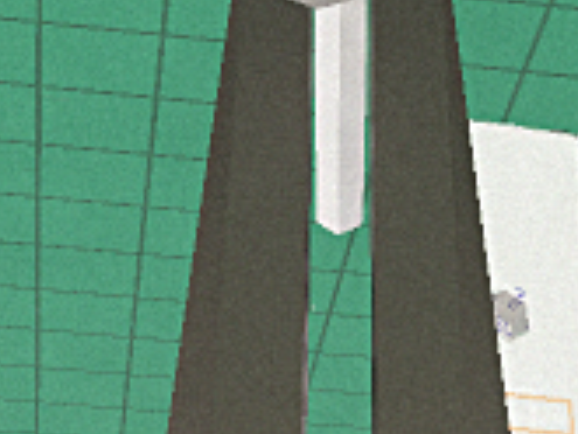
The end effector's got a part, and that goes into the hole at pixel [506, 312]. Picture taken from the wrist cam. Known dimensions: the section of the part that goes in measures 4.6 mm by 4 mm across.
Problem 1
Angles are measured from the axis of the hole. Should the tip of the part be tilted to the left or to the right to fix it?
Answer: The tip should be tilted to the left.
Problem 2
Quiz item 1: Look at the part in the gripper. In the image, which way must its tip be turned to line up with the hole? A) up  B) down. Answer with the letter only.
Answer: A
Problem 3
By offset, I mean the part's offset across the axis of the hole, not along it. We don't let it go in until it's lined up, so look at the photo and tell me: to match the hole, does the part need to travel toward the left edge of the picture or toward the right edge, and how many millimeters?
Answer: Toward the right edge, 21.1 mm
